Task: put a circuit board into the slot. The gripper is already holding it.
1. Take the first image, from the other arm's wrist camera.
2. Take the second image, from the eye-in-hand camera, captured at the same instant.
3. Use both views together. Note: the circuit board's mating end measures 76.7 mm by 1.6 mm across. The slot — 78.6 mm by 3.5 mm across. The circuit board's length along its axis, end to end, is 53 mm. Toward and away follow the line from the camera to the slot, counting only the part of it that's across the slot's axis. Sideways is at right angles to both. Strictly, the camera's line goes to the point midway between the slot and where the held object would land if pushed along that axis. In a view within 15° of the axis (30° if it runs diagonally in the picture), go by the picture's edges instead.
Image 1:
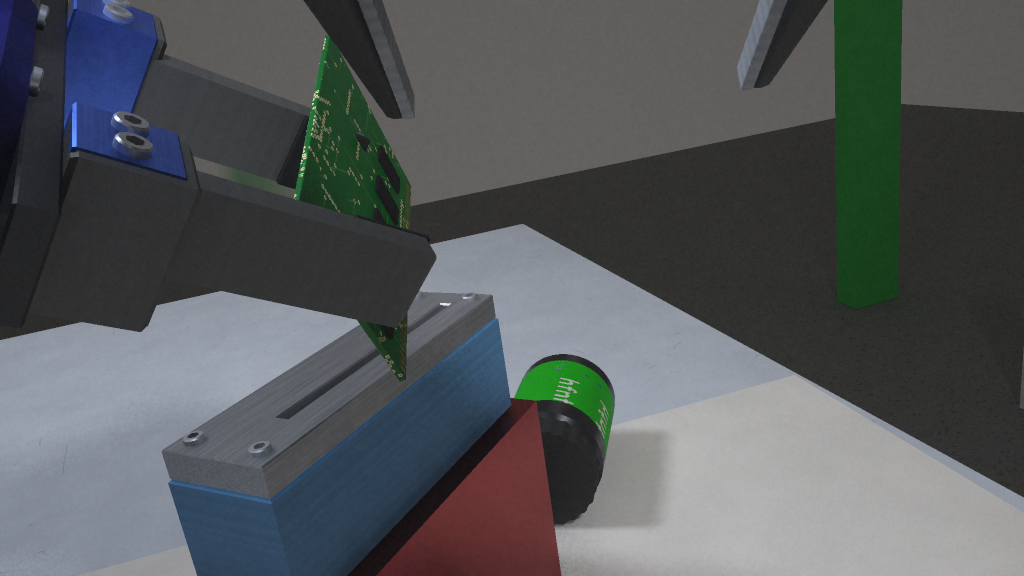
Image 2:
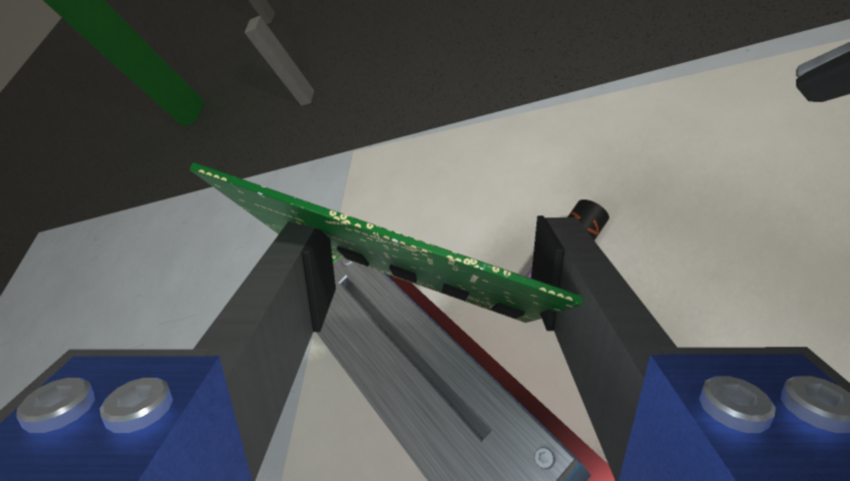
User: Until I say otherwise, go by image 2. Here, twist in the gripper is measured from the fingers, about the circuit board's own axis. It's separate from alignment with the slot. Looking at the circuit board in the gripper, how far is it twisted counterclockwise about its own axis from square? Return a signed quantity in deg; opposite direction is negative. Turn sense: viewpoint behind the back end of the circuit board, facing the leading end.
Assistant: -20
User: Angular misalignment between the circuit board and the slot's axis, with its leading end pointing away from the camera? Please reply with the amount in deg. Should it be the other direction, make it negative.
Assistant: 28
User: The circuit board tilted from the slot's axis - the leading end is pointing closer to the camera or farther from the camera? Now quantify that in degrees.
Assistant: farther, 28°
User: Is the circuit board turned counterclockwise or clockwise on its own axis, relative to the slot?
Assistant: counterclockwise
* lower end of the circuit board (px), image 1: [406, 272]
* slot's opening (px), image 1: [375, 352]
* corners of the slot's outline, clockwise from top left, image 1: [277, 416], [440, 303], [449, 304], [288, 418]
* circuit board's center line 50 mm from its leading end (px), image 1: [319, 125]
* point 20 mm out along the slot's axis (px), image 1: [361, 287]
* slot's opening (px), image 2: [402, 344]
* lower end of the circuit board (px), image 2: [401, 276]
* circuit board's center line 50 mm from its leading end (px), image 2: [382, 235]
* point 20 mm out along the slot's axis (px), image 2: [375, 322]
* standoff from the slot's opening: 24.3 mm
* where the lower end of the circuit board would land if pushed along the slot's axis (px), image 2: [430, 308]
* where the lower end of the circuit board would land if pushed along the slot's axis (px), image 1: [421, 353]
